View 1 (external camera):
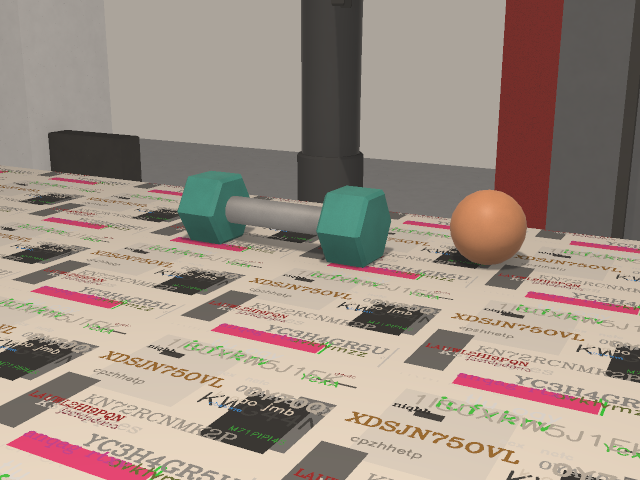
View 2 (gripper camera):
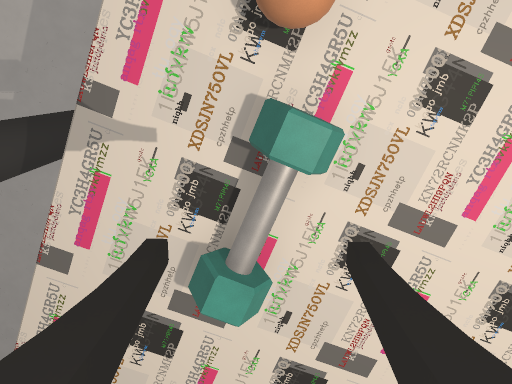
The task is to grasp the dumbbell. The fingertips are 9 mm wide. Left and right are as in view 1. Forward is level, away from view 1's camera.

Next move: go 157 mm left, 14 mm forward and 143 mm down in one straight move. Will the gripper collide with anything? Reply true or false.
false
